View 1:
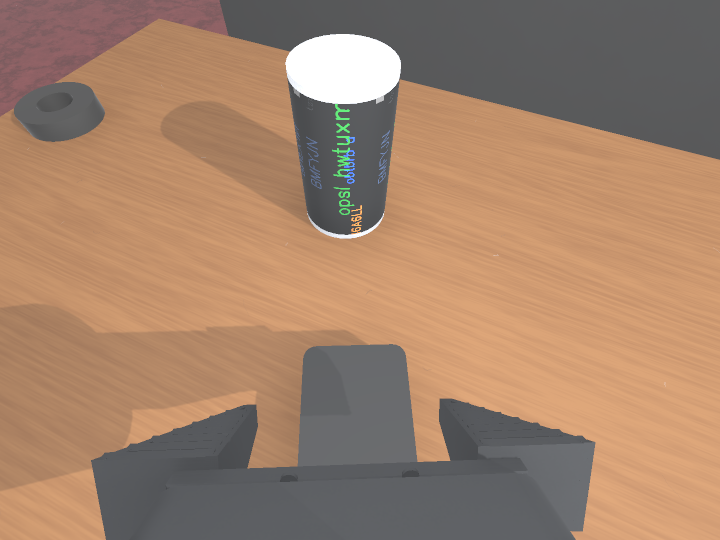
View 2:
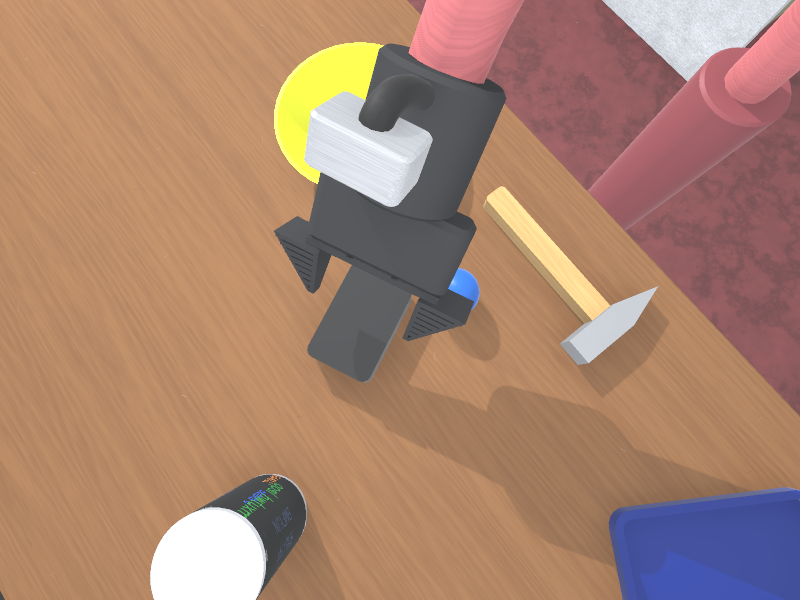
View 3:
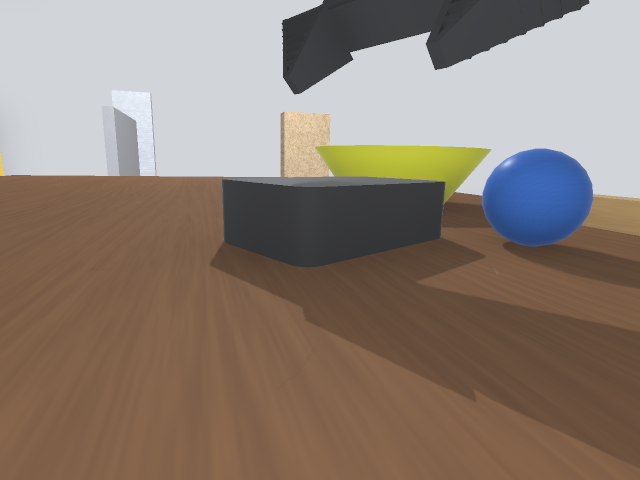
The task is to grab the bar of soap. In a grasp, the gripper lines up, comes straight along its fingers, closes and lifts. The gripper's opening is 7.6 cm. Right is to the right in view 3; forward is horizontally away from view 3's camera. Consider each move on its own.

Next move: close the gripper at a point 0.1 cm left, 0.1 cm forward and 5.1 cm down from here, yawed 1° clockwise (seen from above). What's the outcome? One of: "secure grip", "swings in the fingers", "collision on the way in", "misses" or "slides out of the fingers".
secure grip

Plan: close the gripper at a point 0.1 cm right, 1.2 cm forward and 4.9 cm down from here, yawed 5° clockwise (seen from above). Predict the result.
It's held firmly, and lifts cleanly.

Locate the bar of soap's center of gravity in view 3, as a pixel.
[339, 209]

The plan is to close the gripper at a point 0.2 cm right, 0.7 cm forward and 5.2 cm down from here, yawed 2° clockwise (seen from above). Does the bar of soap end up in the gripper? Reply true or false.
true

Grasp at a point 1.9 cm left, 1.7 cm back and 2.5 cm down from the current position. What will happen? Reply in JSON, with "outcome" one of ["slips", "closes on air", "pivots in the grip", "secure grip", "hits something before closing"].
{"outcome": "closes on air"}

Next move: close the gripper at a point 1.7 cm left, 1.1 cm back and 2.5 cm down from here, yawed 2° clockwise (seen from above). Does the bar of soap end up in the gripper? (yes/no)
no
